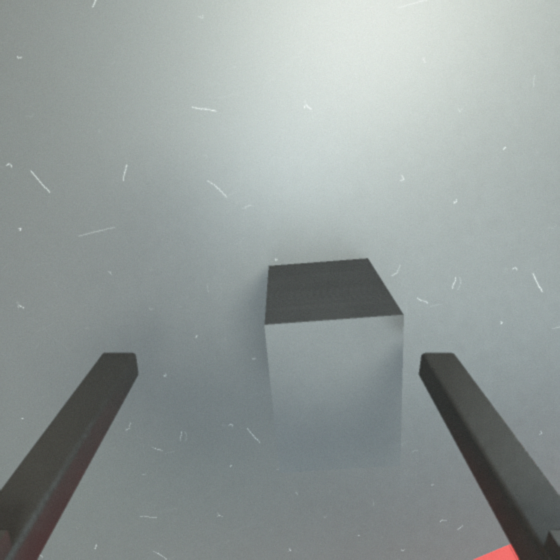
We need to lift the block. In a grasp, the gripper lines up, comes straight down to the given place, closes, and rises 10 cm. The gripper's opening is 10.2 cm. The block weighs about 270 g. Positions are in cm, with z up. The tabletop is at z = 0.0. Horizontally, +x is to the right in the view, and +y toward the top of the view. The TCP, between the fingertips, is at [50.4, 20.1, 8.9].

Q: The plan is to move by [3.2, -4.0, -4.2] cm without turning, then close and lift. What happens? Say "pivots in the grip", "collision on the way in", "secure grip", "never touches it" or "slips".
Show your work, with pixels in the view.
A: Open fingertips: [239, 388] and [447, 388]
Their height above the table: 4.7 cm
Way in: clear.
The fingers overlap it by 2.6 cm from their tips.
Width at the pads: 5.5 cm
Once gripped, the pads press on it about 5° from head-on.
Weight: about 270 g
Center of mass: [327, 355], 1.2 cm horizontally from the middle of where it's gripped
The pads can hold that.
Answer: secure grip

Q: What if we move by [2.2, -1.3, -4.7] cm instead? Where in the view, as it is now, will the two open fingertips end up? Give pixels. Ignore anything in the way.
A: [218, 334] and [431, 334]

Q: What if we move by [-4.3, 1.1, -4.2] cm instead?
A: [69, 289] and [297, 289]
